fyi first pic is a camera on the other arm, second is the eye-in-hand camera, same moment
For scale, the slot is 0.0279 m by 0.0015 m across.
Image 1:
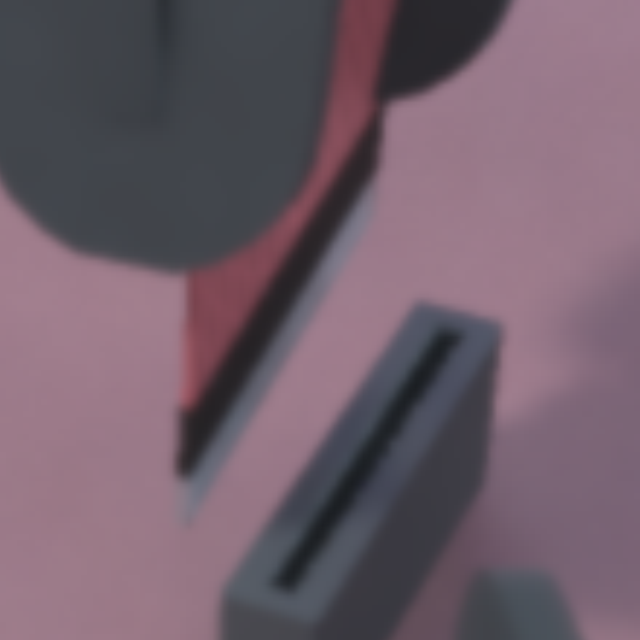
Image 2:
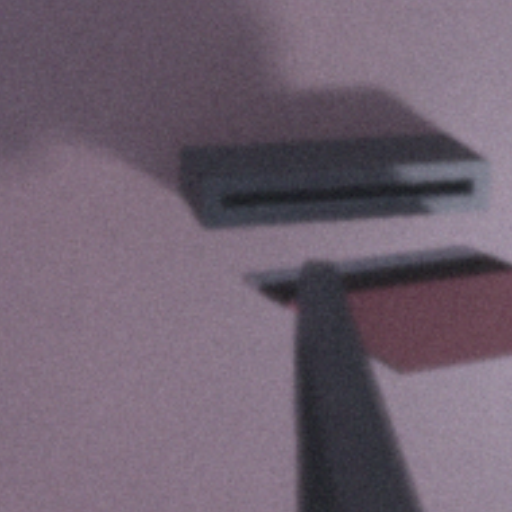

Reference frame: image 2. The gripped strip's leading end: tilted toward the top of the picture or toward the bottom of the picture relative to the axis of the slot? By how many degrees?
5 deg down

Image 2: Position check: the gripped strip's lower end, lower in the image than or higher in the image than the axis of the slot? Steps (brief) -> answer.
Leading end at (356, 262), slot at (348, 194)
Gap along the axis ≈ 4.2 mm
Pushed straight in, it lands at (344, 249)
Its miss has a component of 54.3 px toward the bottom of the picture
Scale that way ≈ 8.8 px/mm
Offset = 54.3 / 8.8 = 6.2 mm
Answer: Lower

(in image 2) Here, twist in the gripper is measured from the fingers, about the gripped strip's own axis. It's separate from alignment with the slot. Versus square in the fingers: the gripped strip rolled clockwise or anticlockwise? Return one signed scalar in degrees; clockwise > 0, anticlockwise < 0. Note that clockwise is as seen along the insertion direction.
-2

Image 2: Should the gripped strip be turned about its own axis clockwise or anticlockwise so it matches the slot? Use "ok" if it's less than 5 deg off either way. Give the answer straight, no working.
ok

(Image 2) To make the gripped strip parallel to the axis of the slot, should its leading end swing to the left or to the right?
Right

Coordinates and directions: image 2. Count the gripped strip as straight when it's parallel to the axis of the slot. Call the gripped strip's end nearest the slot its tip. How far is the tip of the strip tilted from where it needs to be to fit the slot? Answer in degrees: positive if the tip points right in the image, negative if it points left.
-12°

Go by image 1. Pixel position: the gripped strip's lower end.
(278, 362)

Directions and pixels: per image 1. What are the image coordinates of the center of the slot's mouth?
(370, 450)

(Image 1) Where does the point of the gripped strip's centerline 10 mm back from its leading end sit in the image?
(287, 242)

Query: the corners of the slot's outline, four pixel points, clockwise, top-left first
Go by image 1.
(438, 325), (461, 332), (293, 590), (268, 582)

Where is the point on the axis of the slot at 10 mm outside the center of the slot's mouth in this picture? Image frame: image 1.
(383, 308)

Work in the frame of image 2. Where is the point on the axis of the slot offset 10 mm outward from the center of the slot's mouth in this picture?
(381, 224)

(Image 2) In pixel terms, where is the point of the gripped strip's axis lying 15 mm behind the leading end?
(438, 301)

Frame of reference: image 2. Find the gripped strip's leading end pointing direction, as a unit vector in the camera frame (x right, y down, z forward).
[-0.39, -0.20, 0.90]

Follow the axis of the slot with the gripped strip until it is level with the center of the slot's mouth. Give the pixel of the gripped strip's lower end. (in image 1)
(274, 420)

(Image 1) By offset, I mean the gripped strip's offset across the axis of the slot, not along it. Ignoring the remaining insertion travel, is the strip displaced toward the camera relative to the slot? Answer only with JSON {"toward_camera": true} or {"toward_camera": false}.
{"toward_camera": false}

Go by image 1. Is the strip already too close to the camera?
No

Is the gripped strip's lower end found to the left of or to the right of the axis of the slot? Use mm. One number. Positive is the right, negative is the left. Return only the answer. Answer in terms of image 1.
-5.8

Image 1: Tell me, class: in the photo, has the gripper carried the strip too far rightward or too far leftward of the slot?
It has carried it too far leftward.
